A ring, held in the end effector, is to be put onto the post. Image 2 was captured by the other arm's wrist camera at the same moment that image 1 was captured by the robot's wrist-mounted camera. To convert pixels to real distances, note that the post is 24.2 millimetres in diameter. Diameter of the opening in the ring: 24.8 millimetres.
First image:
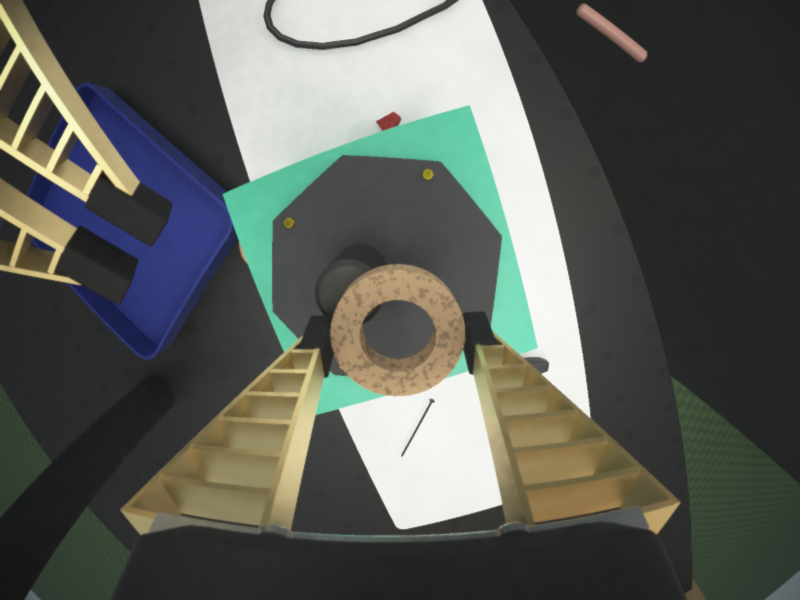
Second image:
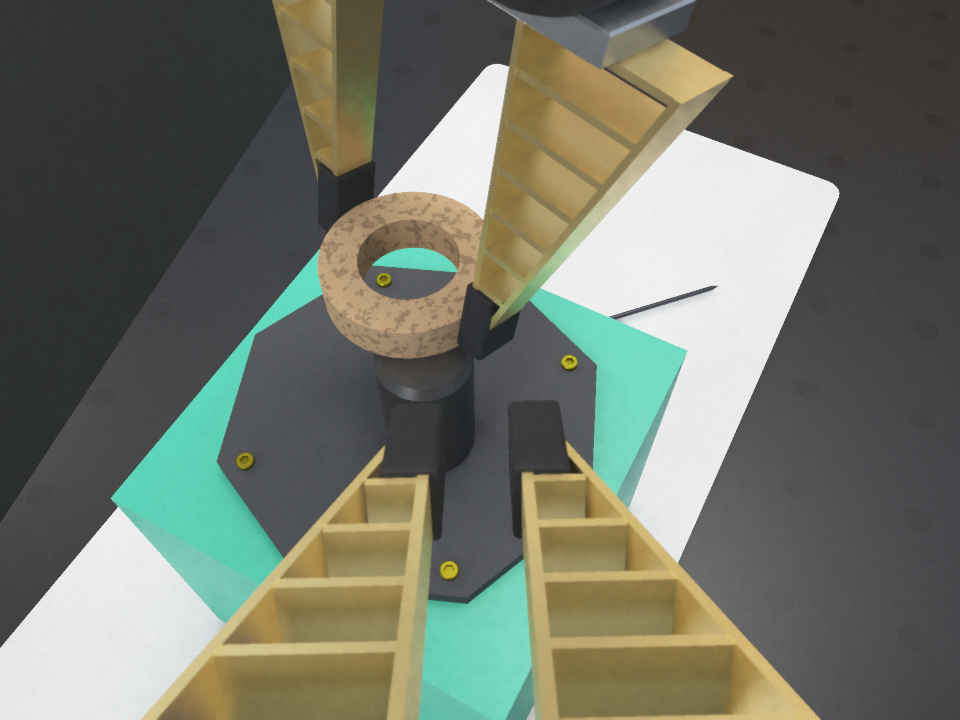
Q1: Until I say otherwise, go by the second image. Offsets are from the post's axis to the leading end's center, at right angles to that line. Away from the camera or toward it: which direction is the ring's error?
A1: Away from the camera.
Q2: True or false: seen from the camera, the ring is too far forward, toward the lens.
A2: False
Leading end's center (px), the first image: [398, 326]
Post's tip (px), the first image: [347, 295]
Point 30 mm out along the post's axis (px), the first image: [333, 323]
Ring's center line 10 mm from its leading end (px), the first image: [397, 336]
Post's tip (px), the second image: [423, 353]
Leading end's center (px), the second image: [411, 285]
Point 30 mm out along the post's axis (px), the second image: [415, 274]
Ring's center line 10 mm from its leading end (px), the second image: [408, 260]
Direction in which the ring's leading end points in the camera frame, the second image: [0.01, 0.54, 0.84]
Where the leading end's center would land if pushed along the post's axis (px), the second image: [411, 286]
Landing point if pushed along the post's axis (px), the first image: [398, 325]
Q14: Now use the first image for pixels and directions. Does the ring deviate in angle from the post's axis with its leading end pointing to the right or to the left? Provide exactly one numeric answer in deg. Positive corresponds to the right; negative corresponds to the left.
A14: 0
